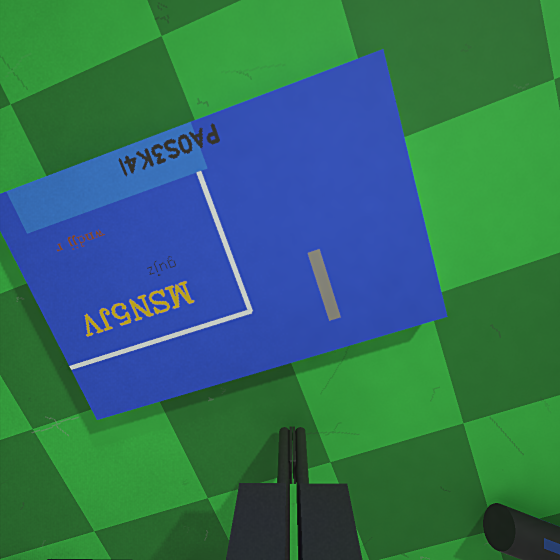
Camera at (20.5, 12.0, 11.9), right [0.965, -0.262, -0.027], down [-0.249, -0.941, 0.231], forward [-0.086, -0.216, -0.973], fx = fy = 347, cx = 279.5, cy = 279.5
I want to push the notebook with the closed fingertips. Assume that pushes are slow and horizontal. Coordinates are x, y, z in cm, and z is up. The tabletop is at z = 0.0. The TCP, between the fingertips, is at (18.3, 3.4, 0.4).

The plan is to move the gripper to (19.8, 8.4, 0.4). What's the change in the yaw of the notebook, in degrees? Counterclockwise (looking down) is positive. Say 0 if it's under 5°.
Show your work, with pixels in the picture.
The push goes from (292, 436) to (298, 307).
In the picture, it goes mostly up.
The center of mass is at (224, 256).
The push's line passes right of the center of mass.
Pushing up, right of the center of mass, turns it counterclockwise.
Answer: 13
